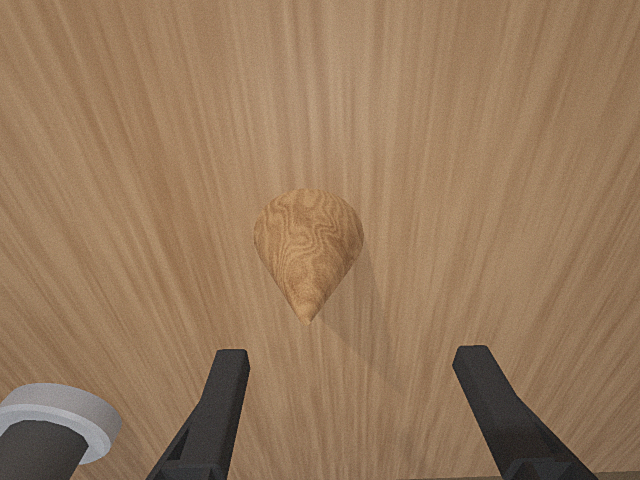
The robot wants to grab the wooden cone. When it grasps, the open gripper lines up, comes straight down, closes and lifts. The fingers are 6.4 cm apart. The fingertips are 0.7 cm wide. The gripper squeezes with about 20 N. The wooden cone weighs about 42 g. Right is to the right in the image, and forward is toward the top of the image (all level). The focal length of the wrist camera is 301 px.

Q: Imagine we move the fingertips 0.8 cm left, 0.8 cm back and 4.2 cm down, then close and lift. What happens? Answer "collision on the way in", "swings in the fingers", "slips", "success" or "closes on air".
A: success

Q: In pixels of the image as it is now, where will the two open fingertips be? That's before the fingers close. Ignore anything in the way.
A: (250, 290) and (393, 288)

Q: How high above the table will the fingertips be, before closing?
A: 4.4 cm

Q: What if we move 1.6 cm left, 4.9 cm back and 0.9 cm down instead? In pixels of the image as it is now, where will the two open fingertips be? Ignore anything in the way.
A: (229, 418) and (381, 415)

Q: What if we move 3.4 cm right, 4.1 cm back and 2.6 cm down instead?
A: (344, 369) and (484, 366)

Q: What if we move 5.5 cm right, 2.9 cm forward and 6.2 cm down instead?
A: (393, 194) and (538, 192)

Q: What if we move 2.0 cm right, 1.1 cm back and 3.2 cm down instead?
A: (313, 311) and (464, 308)
